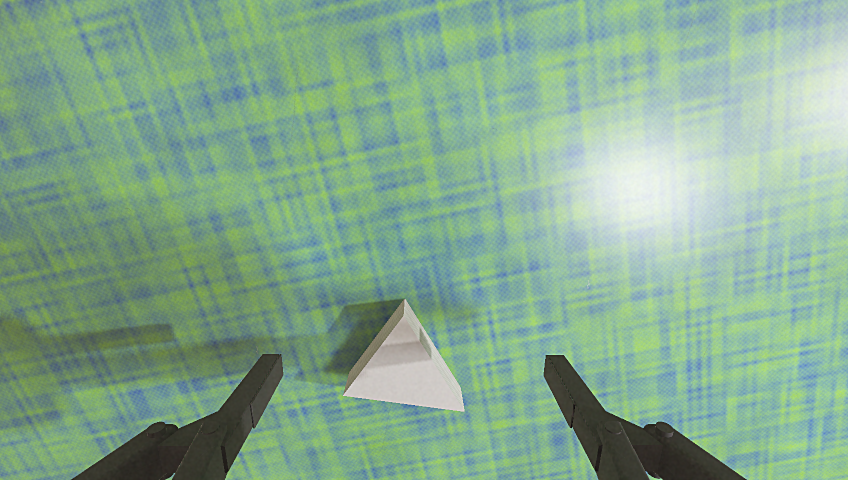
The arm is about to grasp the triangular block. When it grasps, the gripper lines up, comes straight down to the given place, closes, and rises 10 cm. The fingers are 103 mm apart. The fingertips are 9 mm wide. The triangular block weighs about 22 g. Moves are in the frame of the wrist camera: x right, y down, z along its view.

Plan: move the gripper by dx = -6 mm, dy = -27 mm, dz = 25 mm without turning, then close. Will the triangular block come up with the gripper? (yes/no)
no

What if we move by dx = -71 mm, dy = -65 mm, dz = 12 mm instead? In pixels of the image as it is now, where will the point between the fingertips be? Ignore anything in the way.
(248, 203)

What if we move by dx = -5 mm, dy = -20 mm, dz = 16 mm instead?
(404, 306)

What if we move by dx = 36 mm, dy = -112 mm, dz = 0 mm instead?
(506, 81)

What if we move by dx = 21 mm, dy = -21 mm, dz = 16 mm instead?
(464, 305)

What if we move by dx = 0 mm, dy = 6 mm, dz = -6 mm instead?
(414, 386)
